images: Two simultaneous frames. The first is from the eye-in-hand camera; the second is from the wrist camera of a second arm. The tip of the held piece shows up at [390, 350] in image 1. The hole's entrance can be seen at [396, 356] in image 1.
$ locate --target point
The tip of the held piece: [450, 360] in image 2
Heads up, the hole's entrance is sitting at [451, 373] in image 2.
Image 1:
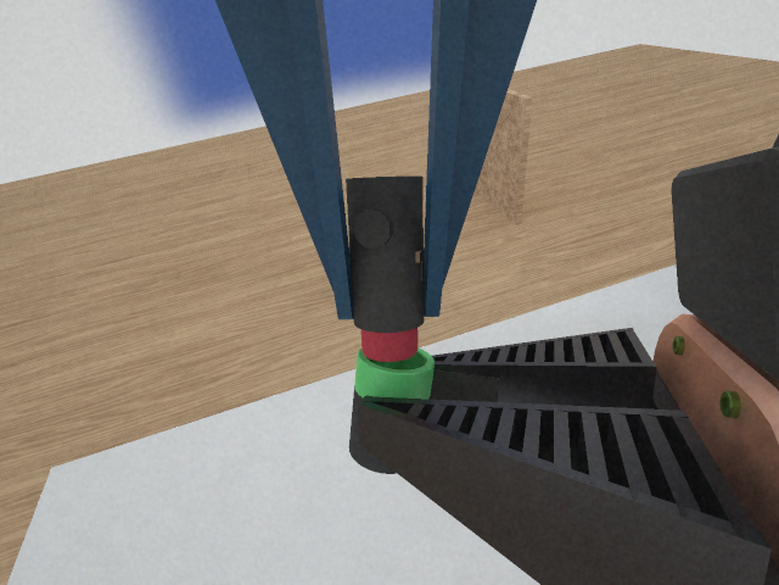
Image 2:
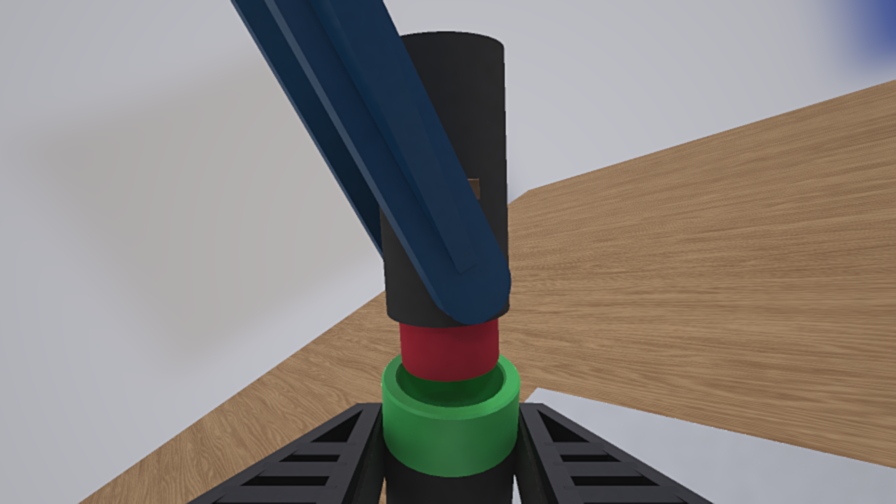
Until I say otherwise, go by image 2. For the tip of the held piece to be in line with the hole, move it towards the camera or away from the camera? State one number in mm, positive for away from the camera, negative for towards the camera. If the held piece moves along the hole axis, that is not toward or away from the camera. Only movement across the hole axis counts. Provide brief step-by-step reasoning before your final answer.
Image 2: tip at [450, 360], hole at [451, 373]
Image 1: tip at [390, 350], hole at [396, 356]
Let g be the gap along the axis, d the offset away from image 2's camera, and s the offset to the right in image 2
s ≈ -0.1 mm
In image 2 it looks 2.1 mm out along the axis: 0.85 g + 0.53 d = 2.1
In image 1 it looks -2.0 mm across the axis (right is positive): -0.95 d + 0.32 s = -2.0
Solving: g = 1.2 mm, d = 2.1 mm
Final answer: -2.1

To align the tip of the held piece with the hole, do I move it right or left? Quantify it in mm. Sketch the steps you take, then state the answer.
Tip at [450, 360], hole at [451, 373]
Gap along the axis ≈ 1.2 mm
Pushed straight in, it lands at [450, 366]
Its miss has a component of 0.6 px left
Scale that way ≈ 5.98 px/mm
Offset = 0.6 / 5.98 = 0.1 mm
Final answer: 0.1 mm right

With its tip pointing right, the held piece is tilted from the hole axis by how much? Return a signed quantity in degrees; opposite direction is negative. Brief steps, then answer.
Tip at [450, 360]
30 mm back along its center line: [442, 180]
If it were straight, that would be at [453, 181]
The difference has a component of 10.9 px left
At about 6.52 px/mm, that's 10.9 / 6.52 = 1.7 mm
Its back end leans asin(1.7 / 30) = 3° that way, so its tip points right
Final answer: 3

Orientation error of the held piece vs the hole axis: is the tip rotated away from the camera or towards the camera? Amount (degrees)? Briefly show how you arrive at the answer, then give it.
Tip at [450, 360]
30 mm back along its center line: [442, 180]
If it were straight, that would be at [453, 181]
The difference has a component of 3.1 px away from the camera
At about 0.84 px/mm, that's 3.1 / 0.84 = 3.7 mm
Its back end leans asin(3.7 / 30) = 7° that way, so its tip points towards the camera
Final answer: 7° towards
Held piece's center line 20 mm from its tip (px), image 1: [387, 284]
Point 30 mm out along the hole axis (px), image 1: [407, 254]
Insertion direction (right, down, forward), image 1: [-0.10, 0.96, 0.24]
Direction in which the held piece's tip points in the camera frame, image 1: [0.03, 0.97, 0.25]
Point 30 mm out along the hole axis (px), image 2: [453, 191]
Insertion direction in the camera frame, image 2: [-0.01, 0.96, 0.29]
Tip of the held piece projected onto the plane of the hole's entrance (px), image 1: [389, 354]

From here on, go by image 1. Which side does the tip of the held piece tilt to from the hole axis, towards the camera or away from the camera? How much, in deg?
1° away

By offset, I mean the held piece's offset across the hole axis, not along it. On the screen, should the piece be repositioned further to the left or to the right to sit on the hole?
It should be repositioned further to the right.
